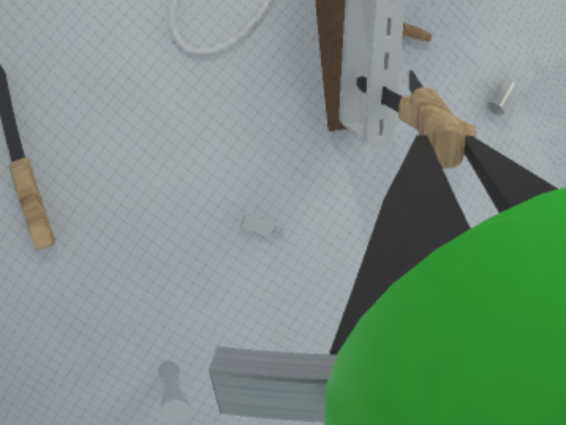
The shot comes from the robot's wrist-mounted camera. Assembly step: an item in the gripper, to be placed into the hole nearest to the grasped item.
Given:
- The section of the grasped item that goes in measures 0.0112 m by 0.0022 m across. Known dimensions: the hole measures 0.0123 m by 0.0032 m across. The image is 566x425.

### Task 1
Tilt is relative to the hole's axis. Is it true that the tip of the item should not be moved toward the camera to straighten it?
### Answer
No

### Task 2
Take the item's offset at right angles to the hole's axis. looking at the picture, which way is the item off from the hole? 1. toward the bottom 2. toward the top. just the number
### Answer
1

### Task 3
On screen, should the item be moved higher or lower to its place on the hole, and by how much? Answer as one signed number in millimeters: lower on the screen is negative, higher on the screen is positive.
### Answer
+4 mm
